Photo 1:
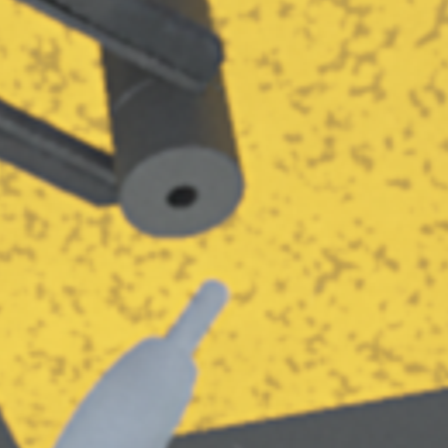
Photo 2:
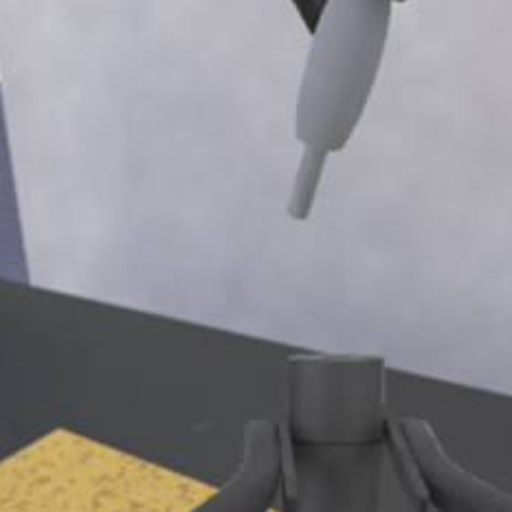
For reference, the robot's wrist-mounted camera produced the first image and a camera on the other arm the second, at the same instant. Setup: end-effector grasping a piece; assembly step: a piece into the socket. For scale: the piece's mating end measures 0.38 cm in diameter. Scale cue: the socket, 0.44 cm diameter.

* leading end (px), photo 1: (216, 290)
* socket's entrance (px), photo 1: (182, 197)
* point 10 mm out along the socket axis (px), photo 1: (191, 251)
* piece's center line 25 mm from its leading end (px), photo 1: (118, 431)
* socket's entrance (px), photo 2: (335, 356)
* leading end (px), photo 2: (296, 214)
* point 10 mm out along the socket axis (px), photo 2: (336, 298)
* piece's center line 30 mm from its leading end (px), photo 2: (352, 32)
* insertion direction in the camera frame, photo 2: [0.01, 0.99, 0.14]
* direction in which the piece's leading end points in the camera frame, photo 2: [-0.21, 0.76, 0.62]
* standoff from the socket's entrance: 24.2 mm
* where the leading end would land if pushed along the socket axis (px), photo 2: (295, 357)
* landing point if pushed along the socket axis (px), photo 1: (191, 153)
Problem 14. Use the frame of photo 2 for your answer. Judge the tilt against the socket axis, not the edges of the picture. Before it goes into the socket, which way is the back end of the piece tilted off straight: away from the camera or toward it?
The back end is tilted 29.6° toward the camera.
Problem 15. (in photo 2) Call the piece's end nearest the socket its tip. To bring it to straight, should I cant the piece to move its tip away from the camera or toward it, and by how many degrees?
Tip toward the camera, 29.6°
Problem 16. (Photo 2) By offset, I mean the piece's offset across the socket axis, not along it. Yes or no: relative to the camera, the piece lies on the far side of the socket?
No
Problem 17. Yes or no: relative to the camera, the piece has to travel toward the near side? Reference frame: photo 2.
No
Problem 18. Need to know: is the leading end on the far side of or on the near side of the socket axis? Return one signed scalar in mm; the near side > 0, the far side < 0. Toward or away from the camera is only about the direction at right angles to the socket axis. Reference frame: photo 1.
7.5
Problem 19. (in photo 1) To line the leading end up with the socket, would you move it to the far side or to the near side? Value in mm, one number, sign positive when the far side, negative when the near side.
7.5
